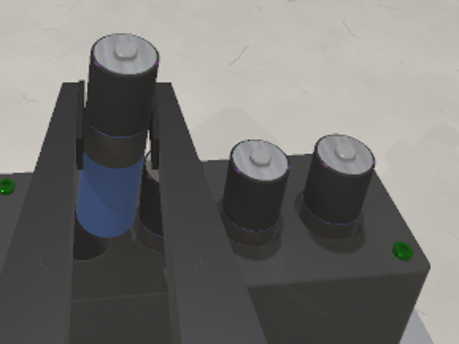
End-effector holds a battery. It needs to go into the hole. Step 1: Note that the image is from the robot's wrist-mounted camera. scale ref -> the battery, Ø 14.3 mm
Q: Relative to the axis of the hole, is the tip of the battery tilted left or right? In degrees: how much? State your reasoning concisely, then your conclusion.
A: Tip at (105, 213)
50 mm back along its center line: (125, 53)
If it were straight, that would be at (112, 48)
The difference has a component of 13.0 px right
At about 4.85 px/mm, that's 13.0 / 4.85 = 2.7 mm
Its tail end leans asin(2.7 / 50) = 3° that way, so its tip points left
Answer: left, 3°
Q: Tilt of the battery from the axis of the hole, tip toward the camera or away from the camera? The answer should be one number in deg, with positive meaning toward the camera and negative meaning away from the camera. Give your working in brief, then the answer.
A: If it were straight, the battery would be seen about 40° from end-on
It's seen about 39° from end-on
Its tail end leans 40 - 39 = 1° toward the camera, so its tip points away from the camera
Answer: -1
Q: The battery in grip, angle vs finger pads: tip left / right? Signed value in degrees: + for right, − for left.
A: -5
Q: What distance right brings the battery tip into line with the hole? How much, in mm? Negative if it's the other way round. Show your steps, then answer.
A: Tip at (105, 213), hole at (82, 230)
Gap along the axis ≈ 6.7 mm
Pushed straight in, it lands at (104, 231)
Its miss has a component of 22.7 px right
Scale that way ≈ 4.03 px/mm
Offset = 22.7 / 4.03 = 5.6 mm
Answer: -5.6
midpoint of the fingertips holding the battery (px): (116, 94)
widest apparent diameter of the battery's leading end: 59 px
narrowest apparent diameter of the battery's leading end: 48 px
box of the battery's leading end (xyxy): [76, 190, 134, 238]
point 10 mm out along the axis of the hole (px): (82, 203)
